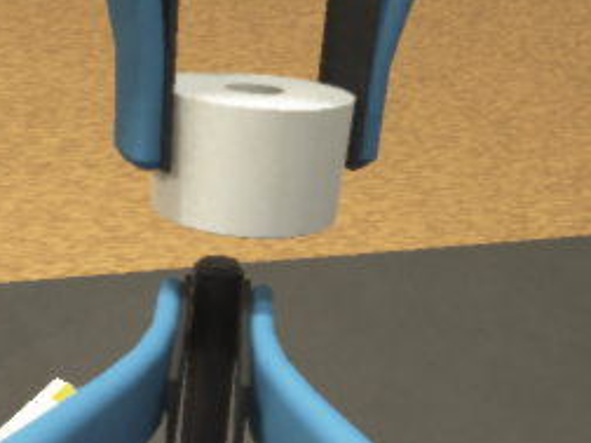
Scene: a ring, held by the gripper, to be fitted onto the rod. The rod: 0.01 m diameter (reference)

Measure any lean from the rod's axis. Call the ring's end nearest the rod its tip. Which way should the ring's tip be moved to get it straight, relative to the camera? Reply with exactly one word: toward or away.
toward
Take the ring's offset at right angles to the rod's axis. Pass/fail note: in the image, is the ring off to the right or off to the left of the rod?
Off to the right
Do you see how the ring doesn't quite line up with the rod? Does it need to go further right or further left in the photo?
It needs to go further left.
